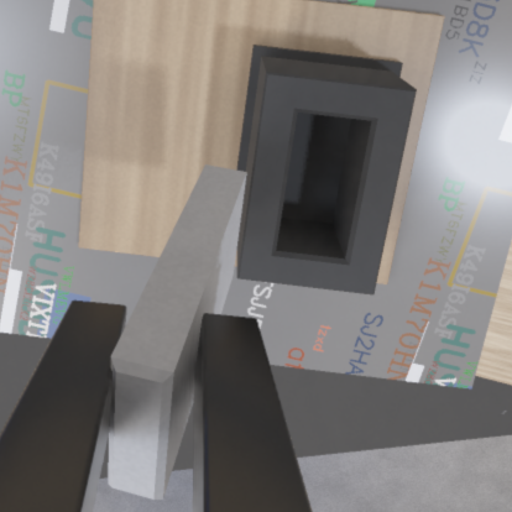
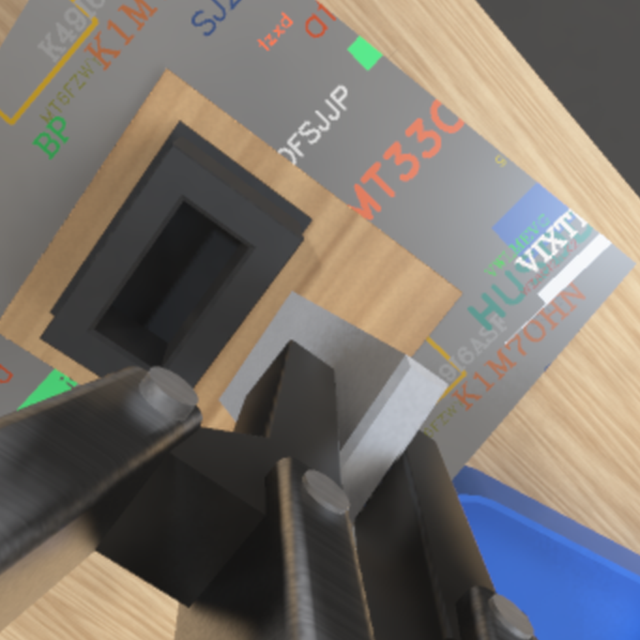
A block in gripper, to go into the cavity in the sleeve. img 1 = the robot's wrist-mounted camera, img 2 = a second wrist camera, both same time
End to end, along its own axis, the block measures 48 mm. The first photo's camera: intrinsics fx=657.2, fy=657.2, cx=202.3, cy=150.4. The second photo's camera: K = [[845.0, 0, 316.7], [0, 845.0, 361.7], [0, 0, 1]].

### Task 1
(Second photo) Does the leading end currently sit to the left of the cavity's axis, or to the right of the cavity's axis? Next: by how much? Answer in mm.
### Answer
19 mm right
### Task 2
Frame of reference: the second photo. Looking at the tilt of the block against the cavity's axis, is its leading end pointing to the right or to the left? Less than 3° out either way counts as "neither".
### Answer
Left
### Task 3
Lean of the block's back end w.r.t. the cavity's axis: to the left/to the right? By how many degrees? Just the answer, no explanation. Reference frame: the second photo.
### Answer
14° right
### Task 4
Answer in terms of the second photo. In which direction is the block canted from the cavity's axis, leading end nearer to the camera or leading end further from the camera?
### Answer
Further
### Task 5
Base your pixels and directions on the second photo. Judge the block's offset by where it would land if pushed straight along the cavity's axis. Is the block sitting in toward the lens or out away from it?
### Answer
out
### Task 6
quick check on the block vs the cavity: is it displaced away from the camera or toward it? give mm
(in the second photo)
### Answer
away from the camera, 5 mm
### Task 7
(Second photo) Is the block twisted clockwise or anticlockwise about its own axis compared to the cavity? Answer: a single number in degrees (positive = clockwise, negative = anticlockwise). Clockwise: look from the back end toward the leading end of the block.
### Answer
0
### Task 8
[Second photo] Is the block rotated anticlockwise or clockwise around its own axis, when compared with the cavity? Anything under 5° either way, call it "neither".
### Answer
neither
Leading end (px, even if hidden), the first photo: (220, 219)
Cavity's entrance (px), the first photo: (322, 189)
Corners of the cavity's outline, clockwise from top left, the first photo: (298, 113), (372, 122), (346, 260), (276, 252)
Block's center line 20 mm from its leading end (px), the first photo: (193, 288)
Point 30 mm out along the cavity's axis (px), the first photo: (348, 256)
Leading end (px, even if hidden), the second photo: (270, 355)
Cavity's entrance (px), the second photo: (170, 289)
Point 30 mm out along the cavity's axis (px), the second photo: (151, 337)
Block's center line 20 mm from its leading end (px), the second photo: (306, 386)
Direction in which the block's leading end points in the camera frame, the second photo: [-0.32, -0.24, 0.92]
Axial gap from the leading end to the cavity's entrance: 12 mm
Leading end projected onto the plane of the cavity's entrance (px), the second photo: (269, 334)
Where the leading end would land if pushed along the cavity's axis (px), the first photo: (221, 195)
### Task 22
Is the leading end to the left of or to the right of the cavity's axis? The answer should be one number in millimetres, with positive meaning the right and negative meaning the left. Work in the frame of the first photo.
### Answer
-20
